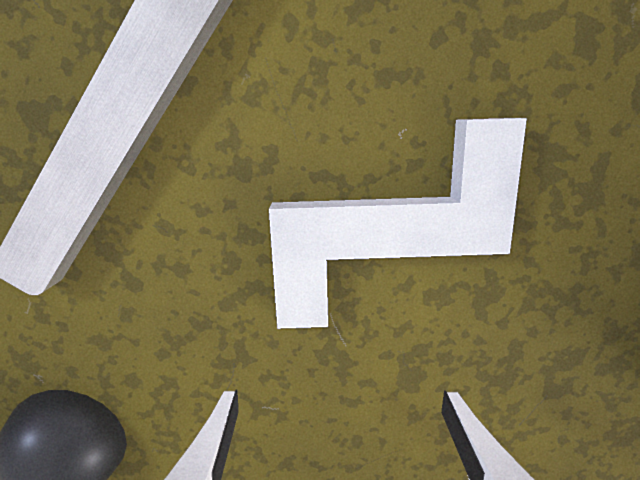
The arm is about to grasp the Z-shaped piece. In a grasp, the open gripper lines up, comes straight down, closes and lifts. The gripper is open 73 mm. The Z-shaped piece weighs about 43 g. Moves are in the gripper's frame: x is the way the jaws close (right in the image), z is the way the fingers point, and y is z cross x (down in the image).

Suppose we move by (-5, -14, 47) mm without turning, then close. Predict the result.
It's held firmly, and lifts cleanly.
